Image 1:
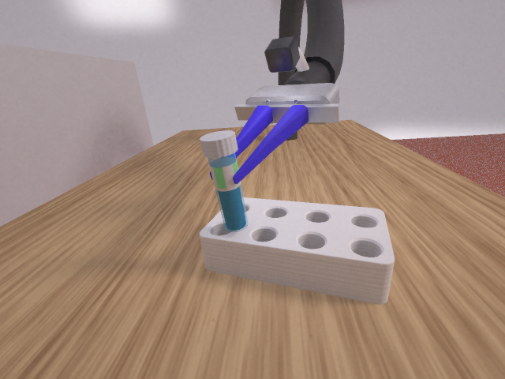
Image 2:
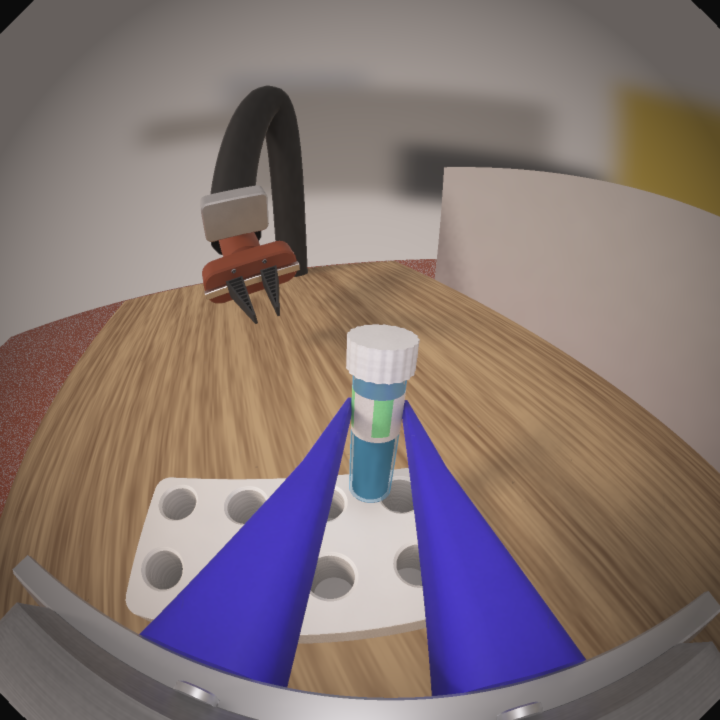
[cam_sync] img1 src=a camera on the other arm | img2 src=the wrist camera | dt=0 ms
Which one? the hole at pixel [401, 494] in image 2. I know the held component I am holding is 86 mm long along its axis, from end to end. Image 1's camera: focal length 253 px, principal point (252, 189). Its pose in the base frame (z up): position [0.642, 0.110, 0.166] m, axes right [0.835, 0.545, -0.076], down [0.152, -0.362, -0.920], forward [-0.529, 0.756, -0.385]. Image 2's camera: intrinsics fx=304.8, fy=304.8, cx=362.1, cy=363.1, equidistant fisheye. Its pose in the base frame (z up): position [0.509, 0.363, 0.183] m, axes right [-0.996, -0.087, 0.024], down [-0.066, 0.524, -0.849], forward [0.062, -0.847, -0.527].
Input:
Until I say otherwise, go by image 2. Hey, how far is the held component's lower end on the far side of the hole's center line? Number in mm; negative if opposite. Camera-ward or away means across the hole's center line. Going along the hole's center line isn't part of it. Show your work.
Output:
Image 2: tip at (369, 488), hole at (401, 494)
Image 1: tip at (236, 225), hole at (221, 228)
Let g be the gap along the axis, d the offset away from image 2's camera, and s the offset to the right in image 2
s ≈ -17.4 mm
In image 2 it looks -0.2 mm out along the axis: 0.57 g + 0.82 d + 0.07 s = -0.2
In image 1 it looks 0.0 mm out along the axis: 0.86 g - 0.34 d + 0.38 s = 0.0
Solving: g = 6.4 mm, d = -3.2 mm
Final answer: -3.2
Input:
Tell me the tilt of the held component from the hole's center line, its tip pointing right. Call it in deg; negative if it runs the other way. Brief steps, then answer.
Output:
Tip at (369, 488)
50 mm back along its center line: (376, 412)
If it were straight, that would be at (374, 420)
The difference has a component of 0.9 px right
At about 2.33 px/mm, that's 0.9 / 2.33 = 0.4 mm
Its top leans asin(0.4 / 50) = 0° that way
Final answer: 0
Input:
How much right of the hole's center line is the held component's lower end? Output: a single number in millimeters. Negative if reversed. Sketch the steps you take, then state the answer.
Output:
Tip at (369, 488), hole at (401, 494)
Gap along the axis ≈ 6.5 mm
Pushed straight in, it lands at (369, 494)
Its miss has a component of 31.5 px left
Scale that way ≈ 1.81 px/mm
Offset = 31.5 / 1.81 = 17.4 mm
Final answer: -17.4
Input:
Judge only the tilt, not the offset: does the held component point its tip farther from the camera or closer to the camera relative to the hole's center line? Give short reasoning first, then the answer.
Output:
Tip at (369, 488)
50 mm back along its center line: (376, 412)
If it were straight, that would be at (374, 420)
The difference has a component of 8.2 px farther from the camera
At about 1.55 px/mm, that's 8.2 / 1.55 = 5.3 mm
Its top leans asin(5.3 / 50) = 6° that way, so its tip points closer to the camera
Final answer: Closer
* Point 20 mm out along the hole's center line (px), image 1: (219, 209)
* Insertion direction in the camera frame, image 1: [0.08, 0.92, 0.39]
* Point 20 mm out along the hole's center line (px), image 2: (405, 472)
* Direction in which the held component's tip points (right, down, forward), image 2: [-0.05, 0.90, 0.44]
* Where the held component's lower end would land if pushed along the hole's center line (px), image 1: (237, 231)
